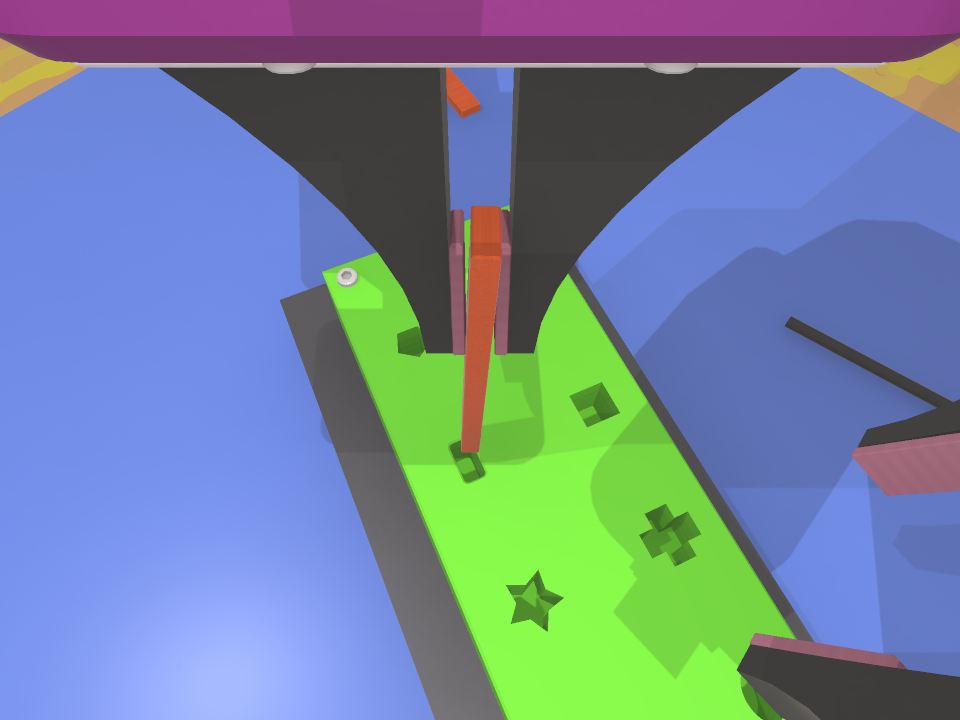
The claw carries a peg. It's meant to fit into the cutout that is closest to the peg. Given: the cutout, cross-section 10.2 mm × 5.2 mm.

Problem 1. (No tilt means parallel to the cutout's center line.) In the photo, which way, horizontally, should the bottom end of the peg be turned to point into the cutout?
Right
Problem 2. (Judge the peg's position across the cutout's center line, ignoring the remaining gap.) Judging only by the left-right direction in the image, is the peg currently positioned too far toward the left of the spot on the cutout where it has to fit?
No
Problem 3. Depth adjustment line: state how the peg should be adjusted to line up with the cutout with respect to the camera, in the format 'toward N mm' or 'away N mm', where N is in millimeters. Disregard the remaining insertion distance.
toward 3.2 mm
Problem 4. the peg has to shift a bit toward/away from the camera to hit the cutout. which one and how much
toward, 3.2 mm
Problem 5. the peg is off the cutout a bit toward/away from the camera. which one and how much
away, 3.2 mm
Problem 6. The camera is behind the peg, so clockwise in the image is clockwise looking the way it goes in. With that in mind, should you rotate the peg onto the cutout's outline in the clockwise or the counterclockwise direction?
Rotate it in the counterclockwise direction.
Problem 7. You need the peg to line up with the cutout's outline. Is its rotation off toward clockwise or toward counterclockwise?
It's off toward clockwise.
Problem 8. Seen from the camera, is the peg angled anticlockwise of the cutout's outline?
No
